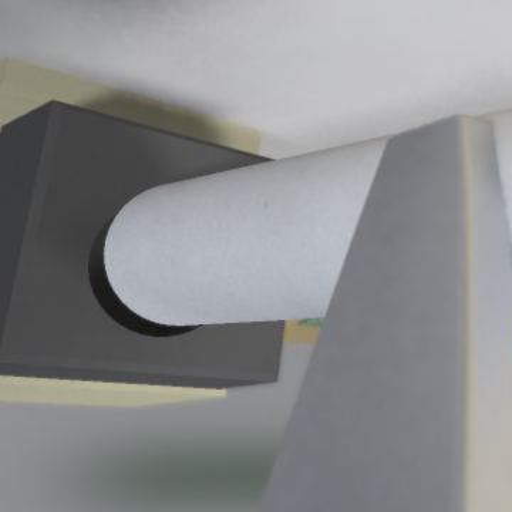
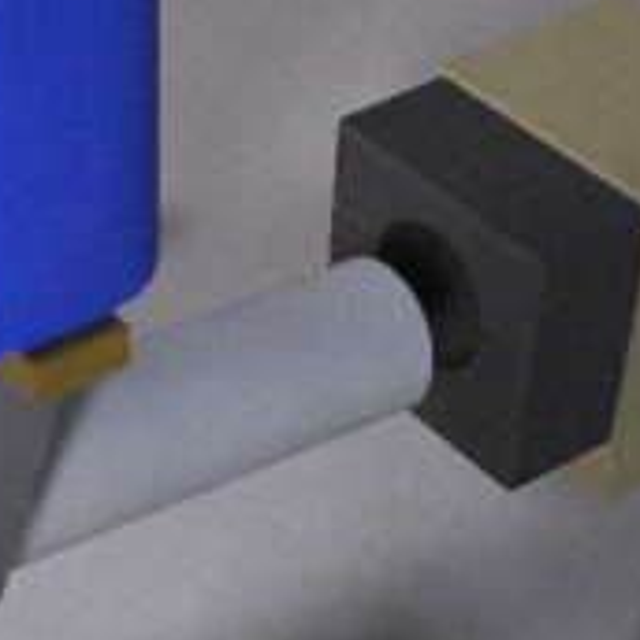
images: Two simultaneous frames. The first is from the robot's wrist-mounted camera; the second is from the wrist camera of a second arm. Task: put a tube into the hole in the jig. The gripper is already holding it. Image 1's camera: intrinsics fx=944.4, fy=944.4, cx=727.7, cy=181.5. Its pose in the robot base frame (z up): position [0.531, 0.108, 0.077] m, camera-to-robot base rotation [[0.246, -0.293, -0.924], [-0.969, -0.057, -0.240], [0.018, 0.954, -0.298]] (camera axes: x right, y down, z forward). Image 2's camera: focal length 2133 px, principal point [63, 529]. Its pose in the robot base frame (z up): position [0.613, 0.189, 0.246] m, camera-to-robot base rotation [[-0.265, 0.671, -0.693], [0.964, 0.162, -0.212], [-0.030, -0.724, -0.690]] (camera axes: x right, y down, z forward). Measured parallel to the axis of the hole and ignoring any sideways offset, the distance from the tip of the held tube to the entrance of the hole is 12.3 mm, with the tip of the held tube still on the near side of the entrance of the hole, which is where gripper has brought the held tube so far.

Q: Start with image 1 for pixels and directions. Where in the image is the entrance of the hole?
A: [165, 267]

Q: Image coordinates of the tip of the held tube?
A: [182, 253]

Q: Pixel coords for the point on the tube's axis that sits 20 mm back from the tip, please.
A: [243, 245]

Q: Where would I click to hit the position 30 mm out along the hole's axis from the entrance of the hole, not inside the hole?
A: [254, 243]

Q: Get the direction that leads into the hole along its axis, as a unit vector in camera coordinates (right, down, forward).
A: [-0.82, 0.18, 0.54]

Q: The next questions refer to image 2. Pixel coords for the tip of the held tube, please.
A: [378, 334]

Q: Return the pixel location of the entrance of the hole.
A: [426, 295]

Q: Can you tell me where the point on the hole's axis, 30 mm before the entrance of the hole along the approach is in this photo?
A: [276, 364]

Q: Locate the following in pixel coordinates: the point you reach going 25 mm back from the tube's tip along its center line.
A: [250, 383]

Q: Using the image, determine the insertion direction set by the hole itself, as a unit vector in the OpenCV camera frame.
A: [0.83, -0.40, 0.38]

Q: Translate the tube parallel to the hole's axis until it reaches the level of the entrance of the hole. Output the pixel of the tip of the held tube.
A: [439, 306]

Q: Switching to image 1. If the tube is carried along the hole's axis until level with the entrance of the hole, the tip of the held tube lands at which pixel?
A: [148, 263]

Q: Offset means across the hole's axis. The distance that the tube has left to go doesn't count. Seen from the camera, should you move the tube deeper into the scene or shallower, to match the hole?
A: Deeper

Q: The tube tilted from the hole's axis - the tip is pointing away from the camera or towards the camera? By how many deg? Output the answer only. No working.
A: 2° away

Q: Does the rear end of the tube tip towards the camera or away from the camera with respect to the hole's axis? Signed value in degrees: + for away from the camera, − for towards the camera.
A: -2

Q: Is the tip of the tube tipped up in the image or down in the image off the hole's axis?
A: Up

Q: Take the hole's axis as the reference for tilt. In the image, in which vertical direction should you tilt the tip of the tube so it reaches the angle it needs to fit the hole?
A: Down
